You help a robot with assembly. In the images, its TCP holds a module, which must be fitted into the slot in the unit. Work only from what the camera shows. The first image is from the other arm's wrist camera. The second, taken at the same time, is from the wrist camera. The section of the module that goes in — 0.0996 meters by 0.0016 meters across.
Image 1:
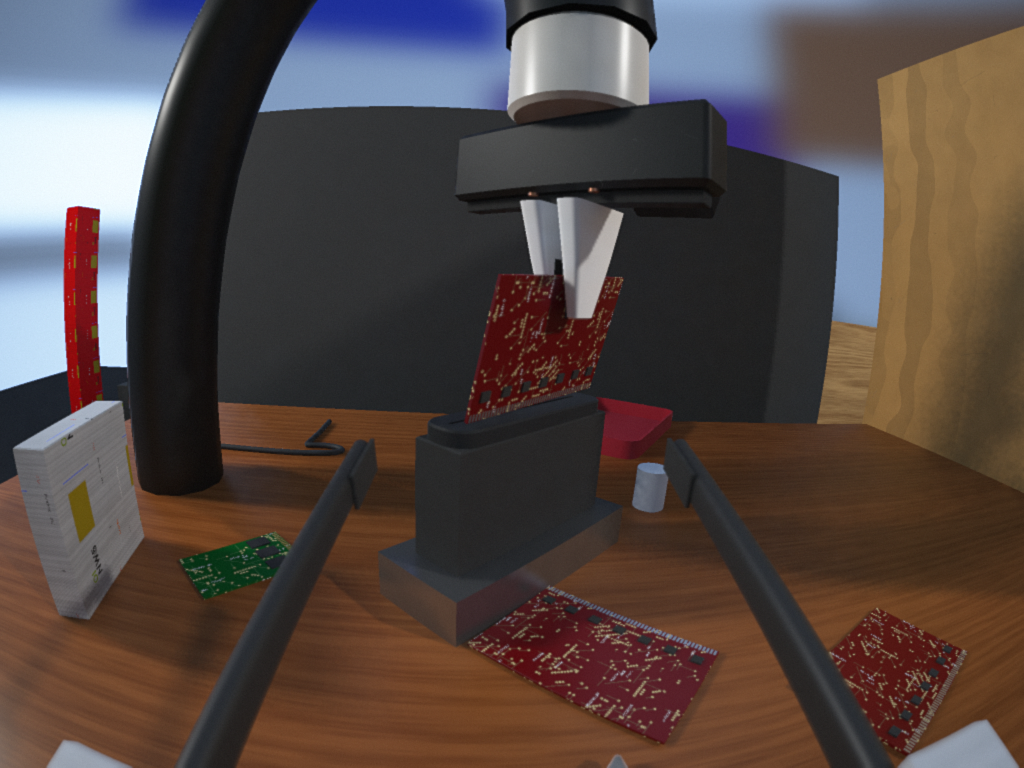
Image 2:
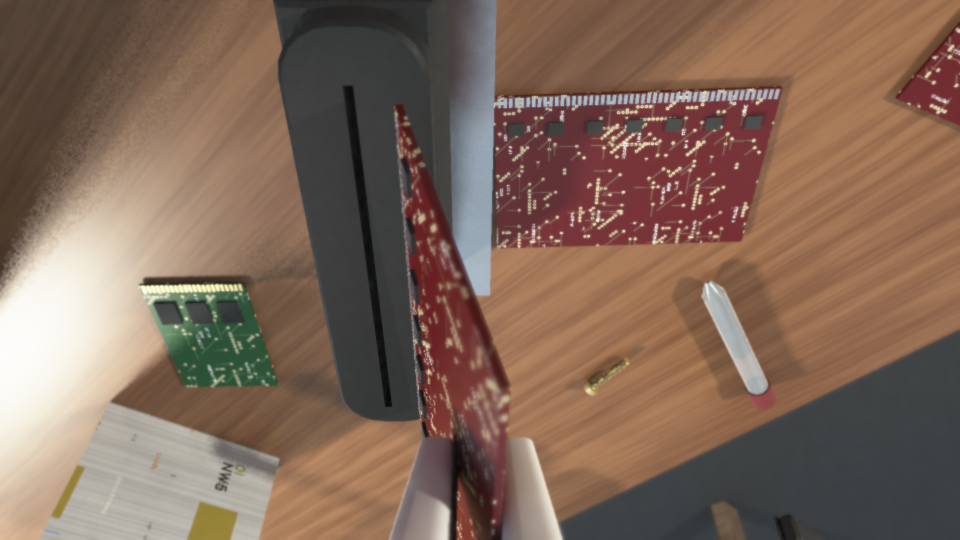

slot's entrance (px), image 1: [519, 408]
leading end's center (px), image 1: [535, 402]
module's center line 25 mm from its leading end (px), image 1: [548, 358]
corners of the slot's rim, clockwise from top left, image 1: [451, 422], [569, 396], [572, 396], [454, 423]
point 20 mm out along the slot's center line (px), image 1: [522, 370]
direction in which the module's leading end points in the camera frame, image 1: [-0.23, 0.89, 0.40]
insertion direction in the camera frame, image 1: [-0.06, 0.98, 0.20]
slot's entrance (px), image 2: [372, 277]
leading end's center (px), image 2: [412, 290]
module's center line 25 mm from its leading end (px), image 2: [436, 372]
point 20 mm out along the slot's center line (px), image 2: [361, 338]
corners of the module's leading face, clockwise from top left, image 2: [394, 116], [402, 115], [423, 406], [418, 407]
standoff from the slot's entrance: 0.47 cm
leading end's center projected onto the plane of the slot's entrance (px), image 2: [413, 277]
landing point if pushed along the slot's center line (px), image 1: [535, 411]
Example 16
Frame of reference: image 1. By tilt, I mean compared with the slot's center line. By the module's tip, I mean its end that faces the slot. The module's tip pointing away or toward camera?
away
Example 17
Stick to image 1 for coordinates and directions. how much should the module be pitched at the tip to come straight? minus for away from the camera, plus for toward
+12°
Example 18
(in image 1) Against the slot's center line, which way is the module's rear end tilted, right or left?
right
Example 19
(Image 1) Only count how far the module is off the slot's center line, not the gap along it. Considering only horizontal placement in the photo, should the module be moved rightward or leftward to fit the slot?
It should be moved leftward.
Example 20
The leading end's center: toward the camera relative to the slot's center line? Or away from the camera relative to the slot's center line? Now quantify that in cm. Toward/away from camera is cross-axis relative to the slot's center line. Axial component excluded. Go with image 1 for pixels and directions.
toward, 0.60 cm
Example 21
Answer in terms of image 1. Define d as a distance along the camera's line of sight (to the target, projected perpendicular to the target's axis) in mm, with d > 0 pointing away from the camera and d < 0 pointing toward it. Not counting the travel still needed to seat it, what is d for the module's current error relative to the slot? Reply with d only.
-6.0
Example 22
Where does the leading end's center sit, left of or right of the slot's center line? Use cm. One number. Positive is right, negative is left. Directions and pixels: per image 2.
0.98
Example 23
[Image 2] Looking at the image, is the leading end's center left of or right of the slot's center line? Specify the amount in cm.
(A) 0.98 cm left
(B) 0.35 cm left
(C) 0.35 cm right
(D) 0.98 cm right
D
